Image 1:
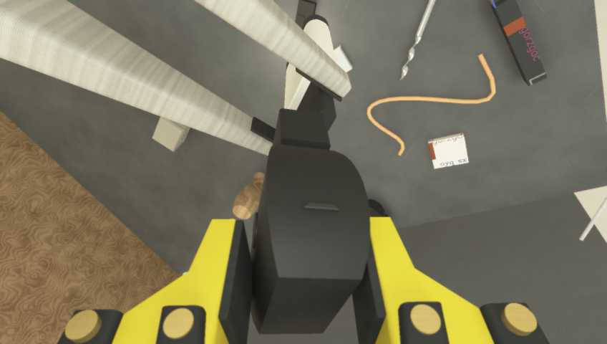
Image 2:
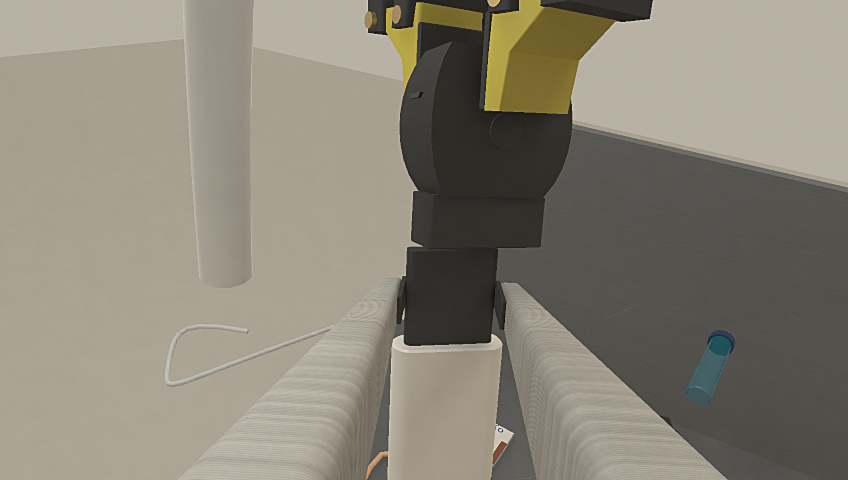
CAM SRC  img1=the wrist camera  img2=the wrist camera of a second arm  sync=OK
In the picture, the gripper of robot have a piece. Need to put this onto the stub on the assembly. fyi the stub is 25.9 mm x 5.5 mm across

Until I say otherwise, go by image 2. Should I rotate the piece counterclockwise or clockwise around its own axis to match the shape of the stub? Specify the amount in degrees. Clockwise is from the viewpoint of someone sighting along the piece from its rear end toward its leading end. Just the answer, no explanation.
Clockwise, 12°

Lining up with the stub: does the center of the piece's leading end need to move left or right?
Left

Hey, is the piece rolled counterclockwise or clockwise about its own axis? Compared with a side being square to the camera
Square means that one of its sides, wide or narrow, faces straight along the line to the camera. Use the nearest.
Counterclockwise

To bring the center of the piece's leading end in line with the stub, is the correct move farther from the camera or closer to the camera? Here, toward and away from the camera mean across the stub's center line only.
Farther

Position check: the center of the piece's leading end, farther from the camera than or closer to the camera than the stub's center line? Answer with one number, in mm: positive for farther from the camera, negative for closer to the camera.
-3.5

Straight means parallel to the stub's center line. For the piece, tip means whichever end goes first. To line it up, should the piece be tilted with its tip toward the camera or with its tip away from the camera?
Tilt it 5° with its tip away from the camera.

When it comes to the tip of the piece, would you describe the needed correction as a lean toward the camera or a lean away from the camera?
Away

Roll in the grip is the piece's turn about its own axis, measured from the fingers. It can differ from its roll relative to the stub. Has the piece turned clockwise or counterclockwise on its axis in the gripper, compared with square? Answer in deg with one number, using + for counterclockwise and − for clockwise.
-13

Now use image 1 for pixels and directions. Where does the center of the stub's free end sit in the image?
(312, 142)

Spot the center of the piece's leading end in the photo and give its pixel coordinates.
(291, 153)

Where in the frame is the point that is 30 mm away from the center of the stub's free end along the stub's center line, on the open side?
(316, 213)

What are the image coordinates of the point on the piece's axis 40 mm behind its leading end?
(300, 267)

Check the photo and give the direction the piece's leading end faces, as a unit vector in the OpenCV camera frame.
[-0.08, -0.71, 0.70]

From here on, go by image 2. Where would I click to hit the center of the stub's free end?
(452, 248)

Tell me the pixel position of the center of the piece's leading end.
(476, 244)

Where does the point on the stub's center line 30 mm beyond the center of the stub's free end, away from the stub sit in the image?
(459, 140)

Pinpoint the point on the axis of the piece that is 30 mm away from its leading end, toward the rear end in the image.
(484, 132)

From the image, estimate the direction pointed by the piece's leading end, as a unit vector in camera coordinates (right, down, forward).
[-0.06, 0.99, 0.16]

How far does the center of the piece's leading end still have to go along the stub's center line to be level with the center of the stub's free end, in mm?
2.6 mm

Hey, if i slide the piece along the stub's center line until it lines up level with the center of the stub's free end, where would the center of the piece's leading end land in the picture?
(475, 253)

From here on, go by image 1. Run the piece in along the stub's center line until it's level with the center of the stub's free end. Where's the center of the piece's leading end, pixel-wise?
(291, 148)

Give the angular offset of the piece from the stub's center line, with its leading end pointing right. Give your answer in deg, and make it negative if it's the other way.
-4

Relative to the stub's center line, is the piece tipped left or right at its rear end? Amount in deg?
Right, 4°

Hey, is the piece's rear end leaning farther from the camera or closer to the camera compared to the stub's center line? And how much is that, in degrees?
Farther, 3°

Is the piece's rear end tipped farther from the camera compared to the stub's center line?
Yes
